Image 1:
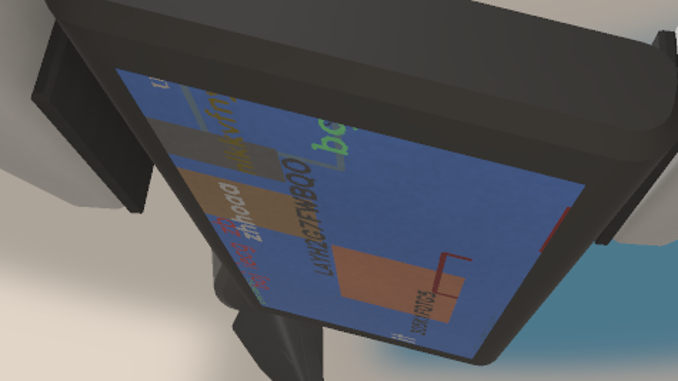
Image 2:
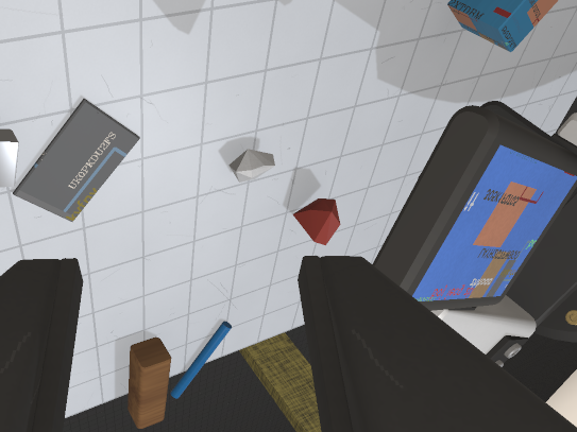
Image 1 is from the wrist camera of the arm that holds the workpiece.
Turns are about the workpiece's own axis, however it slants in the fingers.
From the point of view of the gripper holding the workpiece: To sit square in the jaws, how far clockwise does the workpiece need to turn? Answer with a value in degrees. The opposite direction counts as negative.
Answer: -10
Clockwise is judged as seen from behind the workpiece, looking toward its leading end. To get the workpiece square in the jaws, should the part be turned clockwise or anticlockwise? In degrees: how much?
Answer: Anticlockwise, 10°
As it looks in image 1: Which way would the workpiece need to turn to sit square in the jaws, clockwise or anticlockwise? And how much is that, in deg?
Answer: Anticlockwise, 10°
